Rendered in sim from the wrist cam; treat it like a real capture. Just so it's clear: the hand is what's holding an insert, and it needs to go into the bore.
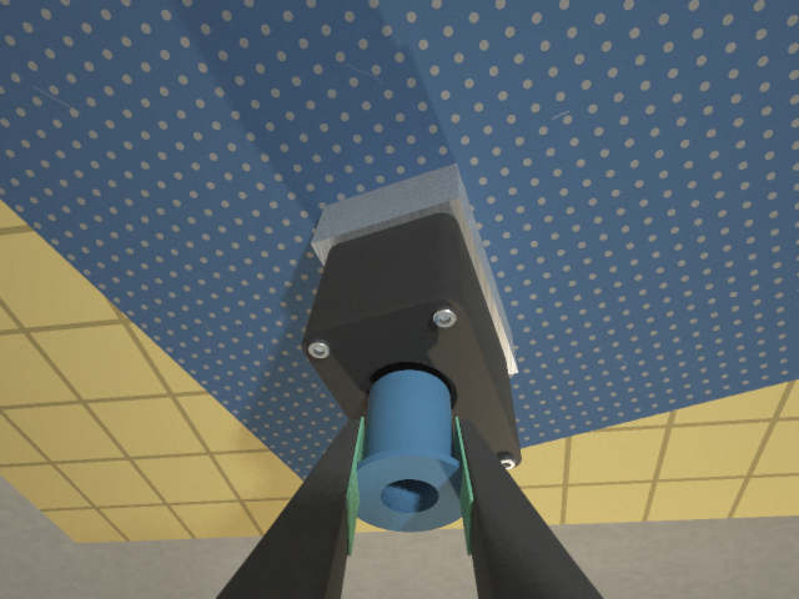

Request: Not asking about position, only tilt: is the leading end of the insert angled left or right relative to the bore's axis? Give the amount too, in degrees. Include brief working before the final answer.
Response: Leading end at [409, 399]
30 mm back along its center line: [409, 487]
If it were straight, that would be at [404, 489]
The difference has a component of 4.6 px right
At about 3.92 px/mm, that's 4.6 / 3.92 = 1.2 mm
Its rear end leans asin(1.2 / 30) = 2° that way, so its leading end points left
So: left, 2 degrees

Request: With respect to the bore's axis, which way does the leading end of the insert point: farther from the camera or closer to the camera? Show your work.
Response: If it were straight, the insert would be seen about 49° from end-on
It's seen about 47° from end-on
Its rear end leans 49 - 47 = 2° closer to the camera, so its leading end points farther from the camera
So: farther
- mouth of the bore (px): [408, 396]
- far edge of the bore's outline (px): [407, 423]
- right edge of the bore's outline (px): [451, 398]
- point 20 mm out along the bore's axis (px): [405, 452]

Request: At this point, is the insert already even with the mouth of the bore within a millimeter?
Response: yes
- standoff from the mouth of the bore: 0.8 mm
